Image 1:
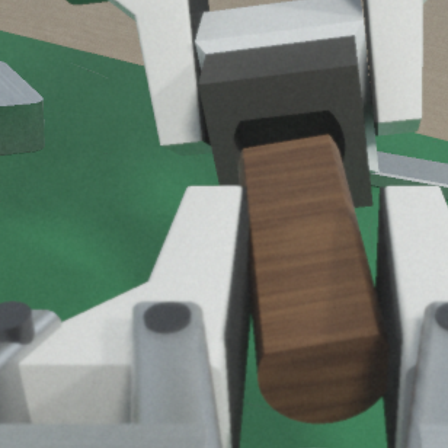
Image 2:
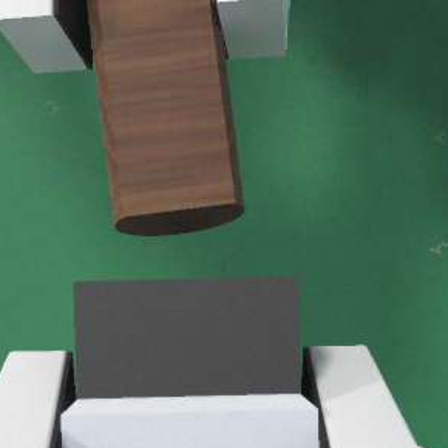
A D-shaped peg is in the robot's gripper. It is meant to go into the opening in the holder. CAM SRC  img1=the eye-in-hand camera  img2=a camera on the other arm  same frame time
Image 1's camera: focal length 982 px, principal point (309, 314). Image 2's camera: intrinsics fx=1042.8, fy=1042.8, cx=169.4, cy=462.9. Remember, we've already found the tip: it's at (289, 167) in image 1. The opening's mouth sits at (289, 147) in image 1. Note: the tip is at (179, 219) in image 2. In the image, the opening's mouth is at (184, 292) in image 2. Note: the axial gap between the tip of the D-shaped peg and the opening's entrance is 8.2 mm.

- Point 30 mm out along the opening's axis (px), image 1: (284, 254)
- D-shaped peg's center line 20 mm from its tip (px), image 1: (303, 244)
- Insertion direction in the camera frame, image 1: [0.00, -0.59, 0.81]
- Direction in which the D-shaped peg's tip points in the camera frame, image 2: [0.12, 0.99, -0.01]
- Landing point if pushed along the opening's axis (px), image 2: (181, 292)
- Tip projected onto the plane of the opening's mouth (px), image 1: (290, 142)
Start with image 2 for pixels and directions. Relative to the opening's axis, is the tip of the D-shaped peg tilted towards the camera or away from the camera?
Towards
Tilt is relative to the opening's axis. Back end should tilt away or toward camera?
toward
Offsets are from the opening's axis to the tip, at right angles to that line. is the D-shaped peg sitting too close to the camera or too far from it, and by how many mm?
too close to the camera, 0.8 mm
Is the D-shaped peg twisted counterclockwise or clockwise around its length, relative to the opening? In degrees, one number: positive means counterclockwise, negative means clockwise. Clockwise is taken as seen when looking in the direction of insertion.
0
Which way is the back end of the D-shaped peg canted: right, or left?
It's canted left.
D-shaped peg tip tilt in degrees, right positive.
6
